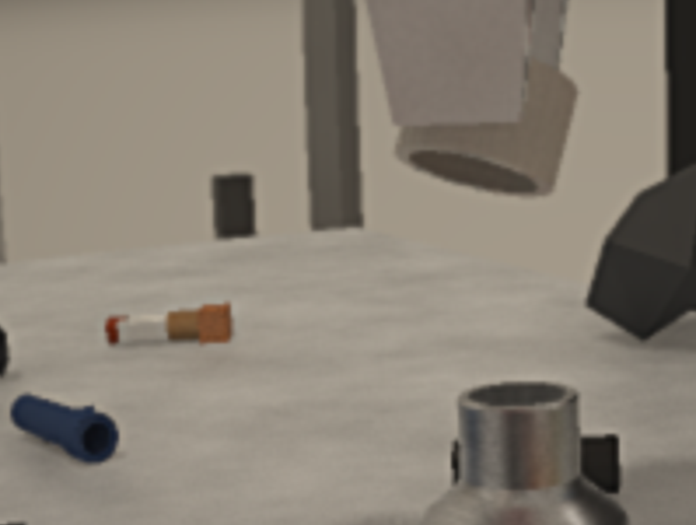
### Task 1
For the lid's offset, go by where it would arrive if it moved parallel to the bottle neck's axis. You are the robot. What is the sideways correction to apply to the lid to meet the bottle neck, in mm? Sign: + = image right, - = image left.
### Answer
+4.9 mm
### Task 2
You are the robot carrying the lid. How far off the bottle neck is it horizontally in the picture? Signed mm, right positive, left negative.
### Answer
-4.9 mm
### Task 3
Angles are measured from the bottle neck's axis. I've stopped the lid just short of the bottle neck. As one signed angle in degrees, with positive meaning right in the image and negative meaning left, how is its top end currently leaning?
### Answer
16°
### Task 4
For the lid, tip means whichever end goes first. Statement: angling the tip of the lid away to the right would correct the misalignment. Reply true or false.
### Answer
true
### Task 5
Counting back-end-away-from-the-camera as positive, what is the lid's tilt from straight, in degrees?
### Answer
16 degrees
